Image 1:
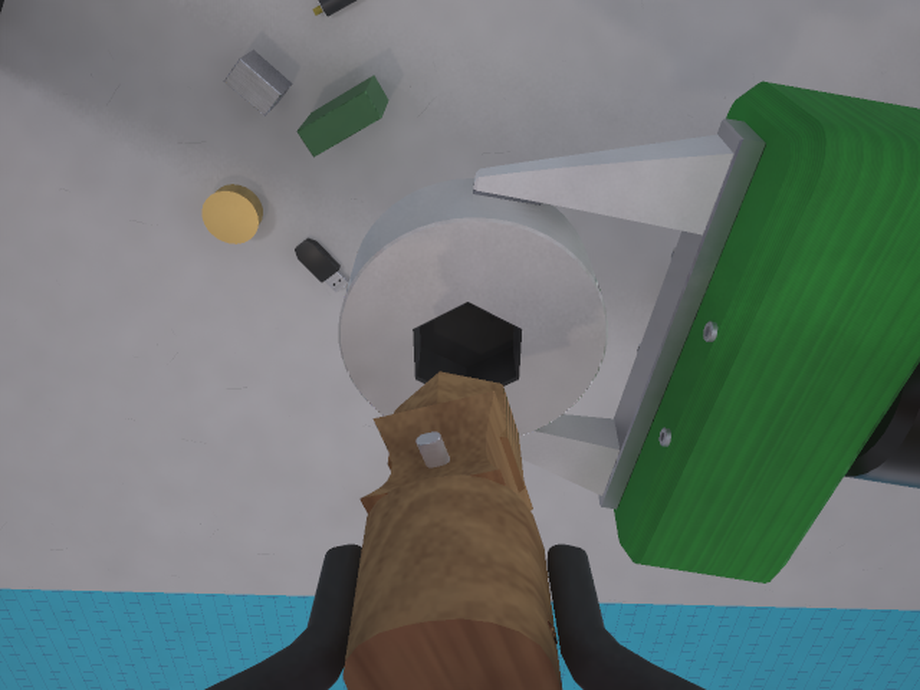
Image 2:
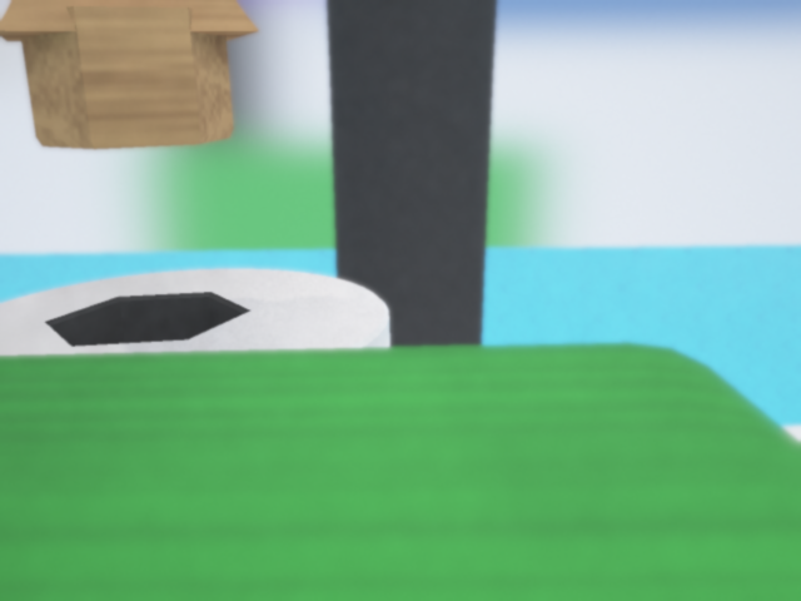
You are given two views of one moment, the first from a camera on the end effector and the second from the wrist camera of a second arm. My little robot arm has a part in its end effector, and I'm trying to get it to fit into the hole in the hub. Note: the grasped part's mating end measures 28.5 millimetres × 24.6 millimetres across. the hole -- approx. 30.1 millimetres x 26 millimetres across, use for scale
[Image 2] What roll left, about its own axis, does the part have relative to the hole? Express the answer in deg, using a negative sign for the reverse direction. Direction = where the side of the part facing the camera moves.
-16

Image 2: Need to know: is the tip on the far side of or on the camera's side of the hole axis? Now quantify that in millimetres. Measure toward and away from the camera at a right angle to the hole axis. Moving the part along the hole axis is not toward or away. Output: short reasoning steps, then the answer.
Image 2: tip at (140, 142), hole at (149, 316)
Image 1: tip at (457, 418), hole at (467, 354)
Let g be the gap along the axis, d the offset away from image 2's camera, and s the offset to the right in image 2
s ≈ 1.6 mm
In image 2 it looks 26.2 mm out along the axis: 0.97 g + 0.26 d = 26.2
In image 1 it looks -2.4 mm across the axis (right is positive): -0.98 d - 0.19 s = -2.4
Solving: g = 26.4 mm, d = 2.1 mm
Answer: Far side, 2.1 mm

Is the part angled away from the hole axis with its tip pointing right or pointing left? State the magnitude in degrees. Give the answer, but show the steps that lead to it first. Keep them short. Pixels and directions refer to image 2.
Tip at (140, 142)
10 mm back along its center line: (132, 73)
If it were straight, that would be at (132, 73)
The difference has a component of 0.0 px right
At about 7.14 px/mm, that's 0.0 / 7.14 = 0.0 mm
Its back end leans asin(0.0 / 10) = 0° that way
Answer: 0°
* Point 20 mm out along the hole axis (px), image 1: (468, 403)
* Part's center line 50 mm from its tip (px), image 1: (456, 618)
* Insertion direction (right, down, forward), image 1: [0.00, -0.56, 0.83]
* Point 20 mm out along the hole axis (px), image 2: (134, 188)
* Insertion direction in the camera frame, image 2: [0.02, 0.96, 0.27]
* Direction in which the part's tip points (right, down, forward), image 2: [0.02, 0.96, 0.27]
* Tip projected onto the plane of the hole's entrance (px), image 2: (159, 311)
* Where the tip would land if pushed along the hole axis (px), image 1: (457, 351)
